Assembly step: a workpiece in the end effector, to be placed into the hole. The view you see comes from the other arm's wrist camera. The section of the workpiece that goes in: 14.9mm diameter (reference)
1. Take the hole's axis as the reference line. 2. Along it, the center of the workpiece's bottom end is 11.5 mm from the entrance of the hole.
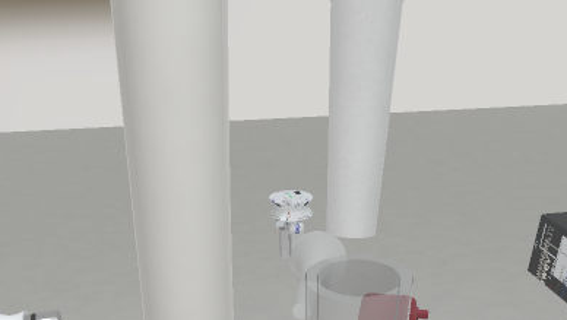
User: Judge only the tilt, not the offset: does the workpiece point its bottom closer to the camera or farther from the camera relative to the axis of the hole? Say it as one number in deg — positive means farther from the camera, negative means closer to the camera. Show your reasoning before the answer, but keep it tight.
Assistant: If it were straight, the workpiece would be seen about 68° from end-on
It's seen about 79° from end-on
Its top leans 79 - 68 = 11° farther from the camera, so its bottom points closer to the camera
Answer: -11
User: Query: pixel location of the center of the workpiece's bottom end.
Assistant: [350, 232]
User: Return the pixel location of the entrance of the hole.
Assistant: [358, 277]
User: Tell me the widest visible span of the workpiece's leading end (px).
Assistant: 49 px
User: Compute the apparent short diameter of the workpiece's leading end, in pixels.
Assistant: 10 px
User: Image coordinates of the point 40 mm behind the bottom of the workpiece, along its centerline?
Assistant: [363, 43]
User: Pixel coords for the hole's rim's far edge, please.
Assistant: [359, 259]
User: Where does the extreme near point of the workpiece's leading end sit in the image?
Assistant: [350, 238]
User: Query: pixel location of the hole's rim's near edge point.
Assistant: [358, 296]
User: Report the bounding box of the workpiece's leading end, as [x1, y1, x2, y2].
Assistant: [326, 227, 375, 238]
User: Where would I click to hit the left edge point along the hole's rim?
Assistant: [317, 275]
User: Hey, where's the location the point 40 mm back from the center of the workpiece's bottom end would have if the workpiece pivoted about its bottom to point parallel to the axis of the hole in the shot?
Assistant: [359, 43]
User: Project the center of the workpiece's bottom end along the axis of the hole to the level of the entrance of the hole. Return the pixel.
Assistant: [348, 275]
